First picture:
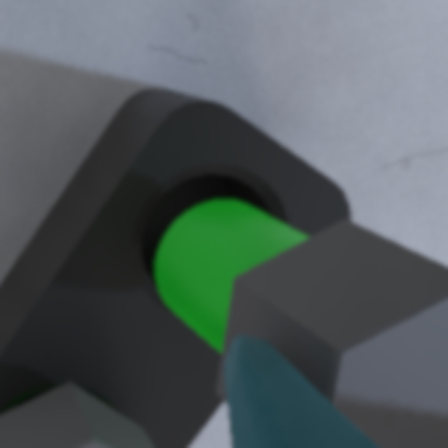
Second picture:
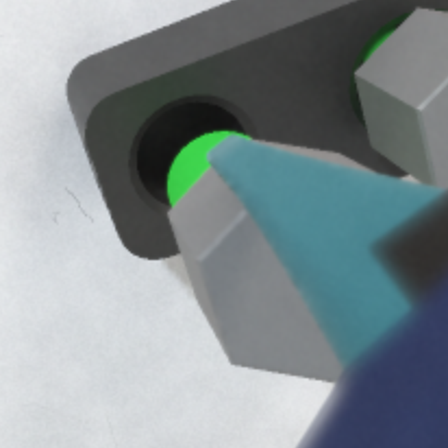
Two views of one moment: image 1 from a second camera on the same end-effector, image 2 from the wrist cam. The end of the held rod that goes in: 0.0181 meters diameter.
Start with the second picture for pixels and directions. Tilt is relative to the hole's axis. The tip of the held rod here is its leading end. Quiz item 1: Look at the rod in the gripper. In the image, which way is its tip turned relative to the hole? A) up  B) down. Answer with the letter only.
B
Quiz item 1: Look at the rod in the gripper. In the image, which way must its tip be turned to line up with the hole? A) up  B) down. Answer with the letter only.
A
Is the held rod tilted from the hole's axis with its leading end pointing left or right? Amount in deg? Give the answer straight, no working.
right, 4°
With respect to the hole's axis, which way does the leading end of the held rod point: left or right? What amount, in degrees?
right, 4°
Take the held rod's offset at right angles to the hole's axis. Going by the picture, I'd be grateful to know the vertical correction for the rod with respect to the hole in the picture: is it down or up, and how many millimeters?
Up, 0.7 mm
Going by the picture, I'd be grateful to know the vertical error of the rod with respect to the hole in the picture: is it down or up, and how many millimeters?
Down, 0.7 mm
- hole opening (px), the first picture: x=210, y=243
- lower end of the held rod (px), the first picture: x=216, y=262
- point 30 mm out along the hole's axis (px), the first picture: x=267, y=285
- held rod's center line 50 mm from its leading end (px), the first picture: x=394, y=386
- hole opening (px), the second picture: x=194, y=159
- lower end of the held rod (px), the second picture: x=220, y=183
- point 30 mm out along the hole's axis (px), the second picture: x=236, y=215
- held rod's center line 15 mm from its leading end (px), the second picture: x=238, y=201
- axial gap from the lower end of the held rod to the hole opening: 12.1 mm
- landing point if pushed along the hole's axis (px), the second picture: x=204, y=163
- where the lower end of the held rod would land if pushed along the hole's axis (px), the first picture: x=196, y=247
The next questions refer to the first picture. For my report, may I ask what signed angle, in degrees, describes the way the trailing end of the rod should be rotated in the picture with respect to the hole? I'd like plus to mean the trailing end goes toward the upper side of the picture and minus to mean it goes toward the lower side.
+4°
